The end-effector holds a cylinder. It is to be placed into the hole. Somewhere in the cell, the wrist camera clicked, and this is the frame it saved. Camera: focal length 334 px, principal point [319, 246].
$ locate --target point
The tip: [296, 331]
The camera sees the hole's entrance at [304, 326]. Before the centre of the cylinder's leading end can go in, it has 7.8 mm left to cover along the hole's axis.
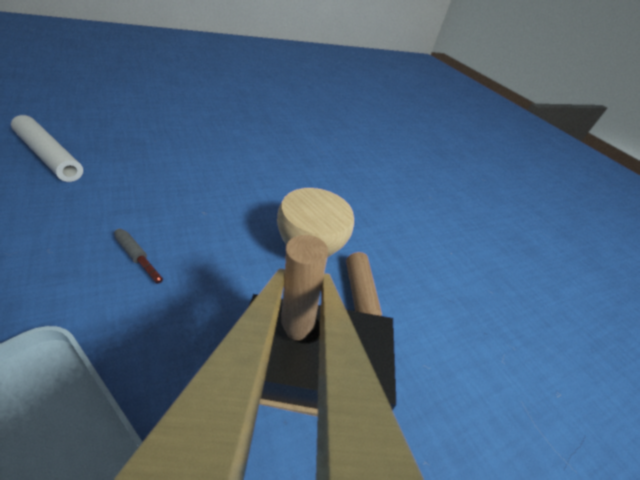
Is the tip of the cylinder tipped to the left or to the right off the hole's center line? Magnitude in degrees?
Left, 1°
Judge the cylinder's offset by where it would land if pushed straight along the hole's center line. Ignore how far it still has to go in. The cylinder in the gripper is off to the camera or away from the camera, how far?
To the camera, 9 mm.
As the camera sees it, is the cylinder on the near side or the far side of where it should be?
the near side
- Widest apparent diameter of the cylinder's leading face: 20 px
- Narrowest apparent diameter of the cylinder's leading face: 18 px
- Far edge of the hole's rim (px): [306, 312]
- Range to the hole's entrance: 22.6 cm
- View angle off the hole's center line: 33°
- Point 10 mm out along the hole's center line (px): [306, 317]
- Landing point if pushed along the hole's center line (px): [295, 337]
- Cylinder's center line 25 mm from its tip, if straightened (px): [299, 307]
